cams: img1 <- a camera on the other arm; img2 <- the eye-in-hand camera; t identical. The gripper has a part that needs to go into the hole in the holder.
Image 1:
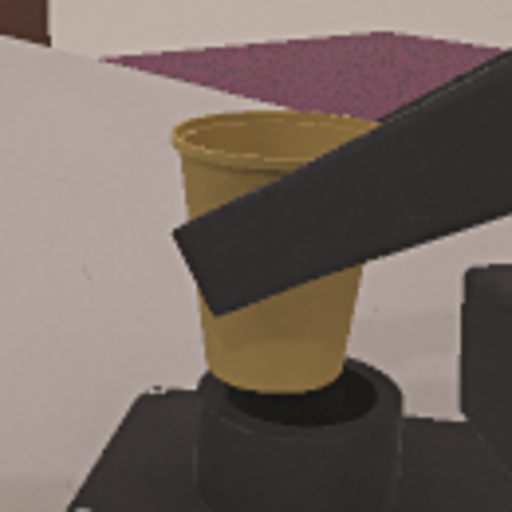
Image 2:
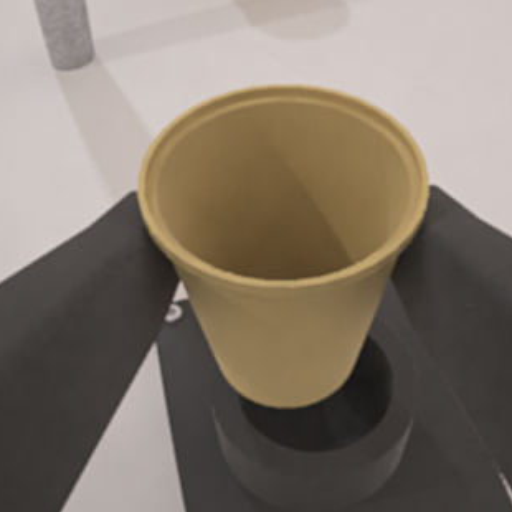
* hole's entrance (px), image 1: (299, 389)
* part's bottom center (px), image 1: (273, 362)
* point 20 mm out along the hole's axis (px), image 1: (303, 302)
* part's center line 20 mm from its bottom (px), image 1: (277, 271)
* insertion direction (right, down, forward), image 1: [0.00, 0.95, 0.31]
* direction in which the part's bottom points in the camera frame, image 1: [0.00, 0.95, 0.31]
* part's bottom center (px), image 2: (286, 345)
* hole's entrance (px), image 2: (314, 380)
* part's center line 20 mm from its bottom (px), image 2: (285, 286)
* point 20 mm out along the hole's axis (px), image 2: (316, 328)
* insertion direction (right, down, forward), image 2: [0.02, 0.73, 0.68]
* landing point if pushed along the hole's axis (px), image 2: (287, 365)
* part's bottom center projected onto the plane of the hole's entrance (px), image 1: (272, 396)
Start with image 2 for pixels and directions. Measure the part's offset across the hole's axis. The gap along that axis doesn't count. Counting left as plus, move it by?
-5.8 mm
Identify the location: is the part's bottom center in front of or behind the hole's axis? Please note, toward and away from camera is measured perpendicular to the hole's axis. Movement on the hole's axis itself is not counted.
behind
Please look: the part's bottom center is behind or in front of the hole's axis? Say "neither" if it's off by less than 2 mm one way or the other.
behind
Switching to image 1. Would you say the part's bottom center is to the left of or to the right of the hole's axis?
left
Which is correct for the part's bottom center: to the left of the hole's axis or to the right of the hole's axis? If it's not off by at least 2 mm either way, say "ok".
left
